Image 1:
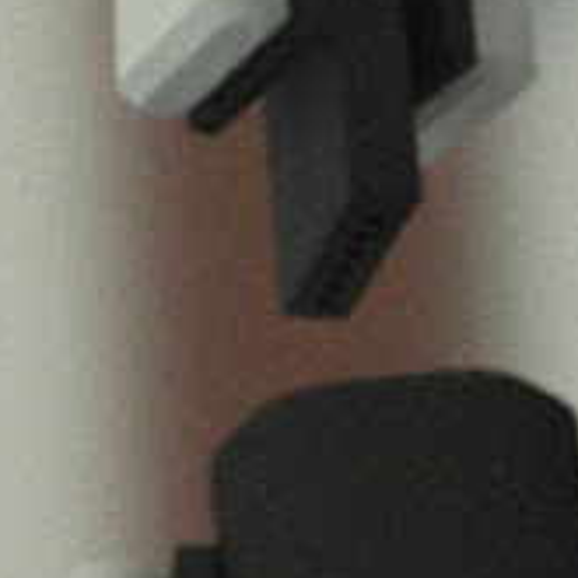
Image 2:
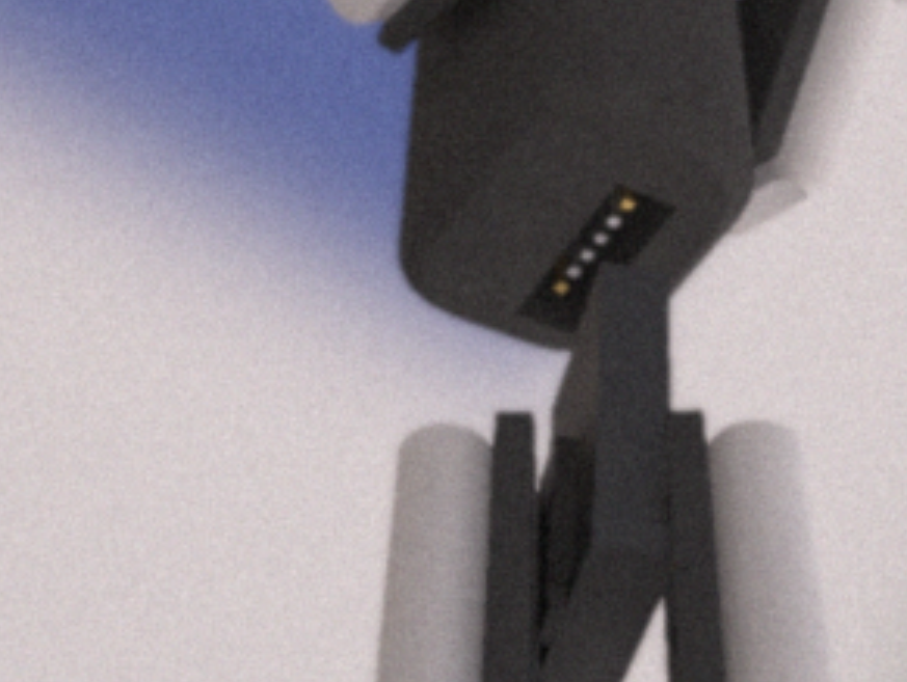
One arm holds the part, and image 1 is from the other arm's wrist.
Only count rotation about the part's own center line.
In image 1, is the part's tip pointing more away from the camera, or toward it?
toward
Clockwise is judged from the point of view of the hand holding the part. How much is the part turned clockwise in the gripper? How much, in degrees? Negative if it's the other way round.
14
